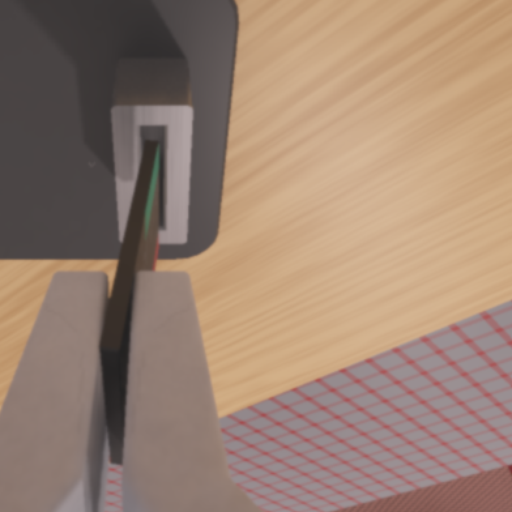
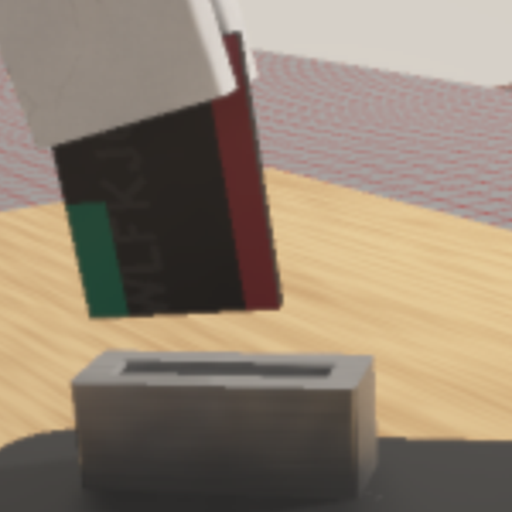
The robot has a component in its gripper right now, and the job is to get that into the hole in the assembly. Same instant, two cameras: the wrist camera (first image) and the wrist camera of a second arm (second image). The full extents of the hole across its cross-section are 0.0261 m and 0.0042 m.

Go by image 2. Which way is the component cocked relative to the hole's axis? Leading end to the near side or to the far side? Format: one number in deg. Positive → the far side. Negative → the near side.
6
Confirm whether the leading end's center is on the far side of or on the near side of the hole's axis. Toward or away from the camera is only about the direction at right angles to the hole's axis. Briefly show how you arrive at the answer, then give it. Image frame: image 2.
Image 2: leading end at [185, 312], hole at [223, 368]
Image 1: leading end at [152, 196], hole at [152, 181]
Let g be the gap along the axis, d the offset away from image 2's camera, and s the offset to the right in image 2
s ≈ -3.9 mm
In image 2 it looks 7.1 mm out along the axis: 0.95 g + 0.3 d = 7.1
In image 1 it looks 0.0 mm across the axis (right is positive): 0.95 d + 0.31 s = 0.0
Solving: g = 7.1 mm, d = 1.3 mm
Answer: far side
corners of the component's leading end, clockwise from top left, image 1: [145, 138], [159, 139], [158, 247], [146, 246]
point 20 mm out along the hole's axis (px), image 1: [151, 285]
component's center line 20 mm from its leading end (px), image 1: [132, 310]
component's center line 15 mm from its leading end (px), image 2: [163, 191]
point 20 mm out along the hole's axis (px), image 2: [210, 204]
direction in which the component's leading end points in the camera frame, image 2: [0.14, 0.87, 0.48]
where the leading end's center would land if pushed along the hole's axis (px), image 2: [190, 367]
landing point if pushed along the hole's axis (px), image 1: [153, 165]
